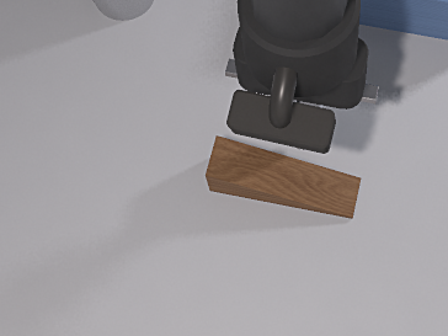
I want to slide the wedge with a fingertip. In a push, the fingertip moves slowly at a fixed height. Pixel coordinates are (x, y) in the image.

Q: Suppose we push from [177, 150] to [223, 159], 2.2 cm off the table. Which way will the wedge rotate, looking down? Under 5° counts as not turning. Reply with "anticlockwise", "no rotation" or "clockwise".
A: no rotation
